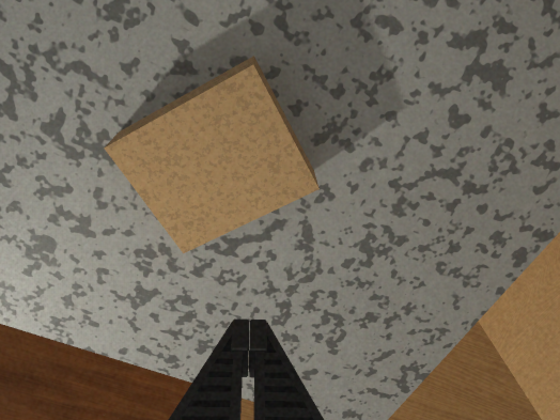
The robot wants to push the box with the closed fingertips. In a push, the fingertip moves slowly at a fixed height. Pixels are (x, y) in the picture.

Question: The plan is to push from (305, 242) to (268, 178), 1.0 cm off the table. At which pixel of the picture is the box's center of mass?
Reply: (216, 159)

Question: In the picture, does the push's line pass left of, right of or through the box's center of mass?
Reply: Right of it

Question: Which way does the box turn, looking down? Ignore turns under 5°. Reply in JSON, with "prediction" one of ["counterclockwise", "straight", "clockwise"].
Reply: {"prediction": "counterclockwise"}
